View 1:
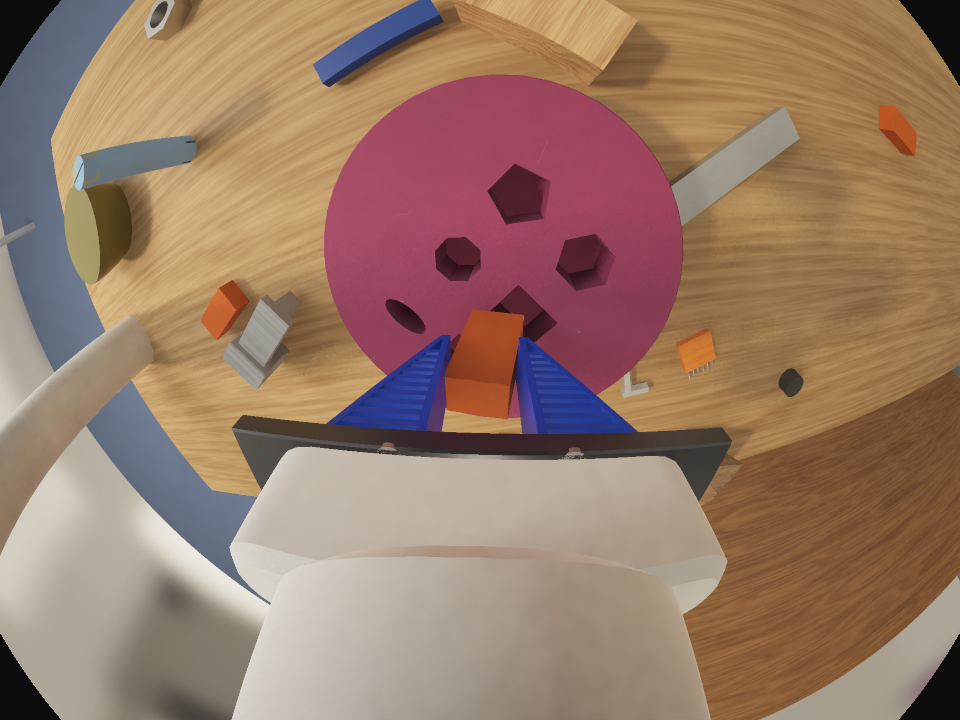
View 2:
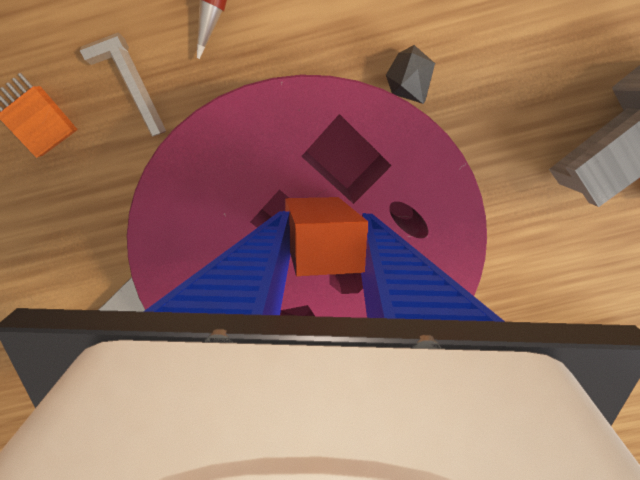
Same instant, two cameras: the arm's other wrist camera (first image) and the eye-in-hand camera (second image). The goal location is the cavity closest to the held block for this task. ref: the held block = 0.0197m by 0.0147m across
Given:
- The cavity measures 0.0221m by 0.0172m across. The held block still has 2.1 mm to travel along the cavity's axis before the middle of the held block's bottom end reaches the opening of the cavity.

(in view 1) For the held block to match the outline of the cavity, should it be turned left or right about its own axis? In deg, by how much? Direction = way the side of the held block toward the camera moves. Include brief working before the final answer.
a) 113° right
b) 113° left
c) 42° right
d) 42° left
Across its tip, its midline runs from (472, 325) to (522, 330)
Matched to the cavity, that would run from (479, 311) to (515, 343)
So it's rolled about 42° left
Final answer: c

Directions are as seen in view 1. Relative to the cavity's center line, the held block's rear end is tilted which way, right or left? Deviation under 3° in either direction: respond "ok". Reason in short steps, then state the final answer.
Tip at (497, 328)
30 mm back along its center line: (482, 378)
If it were straight, that would be at (493, 370)
The difference has a component of 10.6 px left
At about 3.15 px/mm, that's 10.6 / 3.15 = 3.4 mm
Its rear end leans asin(3.4 / 30) = 7° that way, so its tip points right
Final answer: left

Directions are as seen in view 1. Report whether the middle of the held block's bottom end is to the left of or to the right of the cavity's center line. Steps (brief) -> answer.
Tip at (497, 328), cavity at (522, 318)
Gap along the axis ≈ 2.1 mm
Pushed straight in, it lands at (497, 325)
Its miss has a component of 24.5 px left
Scale that way ≈ 2.55 px/mm
Offset = 24.5 / 2.55 = 9.6 mm
Final answer: left

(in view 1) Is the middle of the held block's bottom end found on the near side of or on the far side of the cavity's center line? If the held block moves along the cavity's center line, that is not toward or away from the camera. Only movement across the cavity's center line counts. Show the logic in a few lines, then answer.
View 1: tip at (497, 328), cavity at (522, 318)
View 2: tip at (312, 217), cavity at (287, 224)
Let g be the gap along the axis, d the offset away from view 1's camera, and s the offset to the right in view 1
s ≈ -9.6 mm
In view 1 it looks 3.3 mm out along the axis: 0.42 g + 0.9 d + 0.08 s = 3.3
In view 2 it looks -3.7 mm out along the axis: 0.36 g - 0.92 d + 0.13 s = -3.7
Solving: g = 2.2 mm, d = 3.5 mm
Final answer: far side

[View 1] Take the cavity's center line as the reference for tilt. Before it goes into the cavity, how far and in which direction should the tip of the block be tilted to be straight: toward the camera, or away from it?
7° away from the camera

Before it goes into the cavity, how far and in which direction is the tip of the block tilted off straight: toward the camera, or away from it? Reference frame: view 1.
7° toward the camera
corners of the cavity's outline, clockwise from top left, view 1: (486, 314), (518, 284), (557, 323), (526, 349)
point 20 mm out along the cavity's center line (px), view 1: (523, 343)
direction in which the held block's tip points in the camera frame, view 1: [0.20, -0.62, 0.76]
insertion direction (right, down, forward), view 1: [0.09, -0.53, 0.85]
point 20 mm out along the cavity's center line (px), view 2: (284, 246)
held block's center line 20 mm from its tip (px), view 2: (320, 230)
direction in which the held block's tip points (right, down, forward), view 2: [-0.16, -0.27, 0.95]
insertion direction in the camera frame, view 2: [-0.05, -0.39, 0.92]
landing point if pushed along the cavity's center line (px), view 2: (312, 215)

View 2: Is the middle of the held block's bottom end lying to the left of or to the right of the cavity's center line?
right
